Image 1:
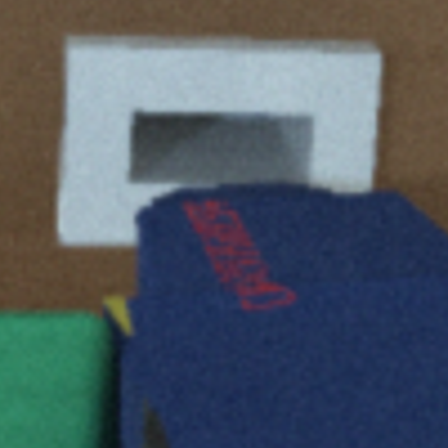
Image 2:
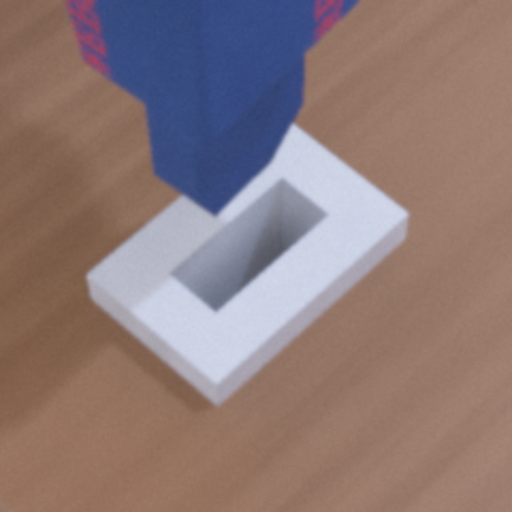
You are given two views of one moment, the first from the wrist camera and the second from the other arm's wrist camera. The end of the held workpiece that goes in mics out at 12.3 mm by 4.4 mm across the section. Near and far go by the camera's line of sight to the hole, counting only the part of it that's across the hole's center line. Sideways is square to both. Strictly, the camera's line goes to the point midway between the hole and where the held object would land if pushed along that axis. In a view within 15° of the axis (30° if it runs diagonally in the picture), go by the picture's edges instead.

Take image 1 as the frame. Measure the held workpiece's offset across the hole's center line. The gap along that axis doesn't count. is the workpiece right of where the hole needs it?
no

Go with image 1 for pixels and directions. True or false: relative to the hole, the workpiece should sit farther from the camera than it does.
False

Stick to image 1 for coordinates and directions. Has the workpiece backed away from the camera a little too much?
Yes

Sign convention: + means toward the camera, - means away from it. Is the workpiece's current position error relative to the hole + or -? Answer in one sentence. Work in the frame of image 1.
The error is -.

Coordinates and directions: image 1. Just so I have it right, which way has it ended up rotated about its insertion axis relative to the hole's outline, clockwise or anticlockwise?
Anticlockwise

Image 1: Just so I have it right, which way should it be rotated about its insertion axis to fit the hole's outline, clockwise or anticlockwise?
Clockwise

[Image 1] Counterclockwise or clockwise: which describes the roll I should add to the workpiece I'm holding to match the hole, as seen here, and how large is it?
Clockwise, 4°.
